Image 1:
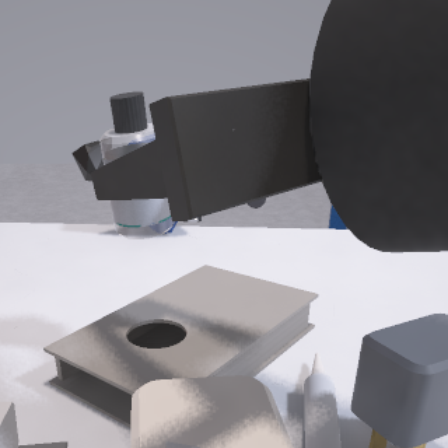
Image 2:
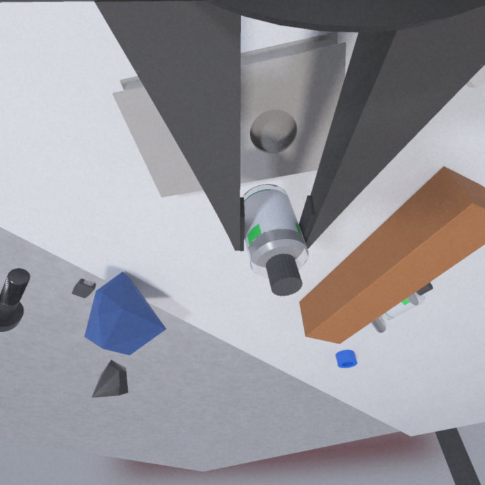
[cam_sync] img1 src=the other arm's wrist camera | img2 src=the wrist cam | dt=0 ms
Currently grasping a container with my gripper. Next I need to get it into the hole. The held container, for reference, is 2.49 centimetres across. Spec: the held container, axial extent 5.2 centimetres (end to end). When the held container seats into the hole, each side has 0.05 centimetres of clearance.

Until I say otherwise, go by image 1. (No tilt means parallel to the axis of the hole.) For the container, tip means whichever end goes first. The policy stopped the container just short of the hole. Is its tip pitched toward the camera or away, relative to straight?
Its tip is pitched away from the camera.

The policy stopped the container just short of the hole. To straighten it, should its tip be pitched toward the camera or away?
Its tip should be pitched toward the camera.

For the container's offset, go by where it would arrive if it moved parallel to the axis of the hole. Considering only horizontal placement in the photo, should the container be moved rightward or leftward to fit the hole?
It should be moved rightward.

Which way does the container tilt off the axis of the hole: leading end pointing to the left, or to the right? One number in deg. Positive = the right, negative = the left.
+5

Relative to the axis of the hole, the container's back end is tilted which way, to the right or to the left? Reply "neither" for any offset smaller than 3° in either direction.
left

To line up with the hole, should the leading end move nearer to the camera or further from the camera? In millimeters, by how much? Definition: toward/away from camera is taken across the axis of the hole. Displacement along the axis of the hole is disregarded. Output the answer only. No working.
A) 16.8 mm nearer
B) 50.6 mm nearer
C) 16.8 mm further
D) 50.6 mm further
A

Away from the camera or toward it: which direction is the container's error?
Away from the camera.

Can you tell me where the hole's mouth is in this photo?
(156, 333)

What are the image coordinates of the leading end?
(145, 229)

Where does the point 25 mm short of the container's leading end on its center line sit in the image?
(136, 169)

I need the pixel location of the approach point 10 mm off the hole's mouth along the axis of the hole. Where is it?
(155, 312)

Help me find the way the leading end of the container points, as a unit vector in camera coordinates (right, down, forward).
[0.13, 0.83, 0.54]

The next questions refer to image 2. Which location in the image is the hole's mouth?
(273, 132)

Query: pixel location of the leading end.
(263, 202)

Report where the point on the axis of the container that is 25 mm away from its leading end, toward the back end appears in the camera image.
(273, 238)

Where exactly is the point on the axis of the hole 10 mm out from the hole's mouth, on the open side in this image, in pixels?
(275, 142)

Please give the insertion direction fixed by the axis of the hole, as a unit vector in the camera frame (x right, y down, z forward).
[-0.04, -0.73, 0.68]

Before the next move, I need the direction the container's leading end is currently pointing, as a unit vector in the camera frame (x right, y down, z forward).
[-0.14, -0.72, 0.68]

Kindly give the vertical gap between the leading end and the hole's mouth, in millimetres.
40.5

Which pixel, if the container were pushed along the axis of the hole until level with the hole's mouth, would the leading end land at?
(257, 156)

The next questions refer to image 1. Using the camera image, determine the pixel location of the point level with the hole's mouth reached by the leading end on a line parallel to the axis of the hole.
(150, 315)
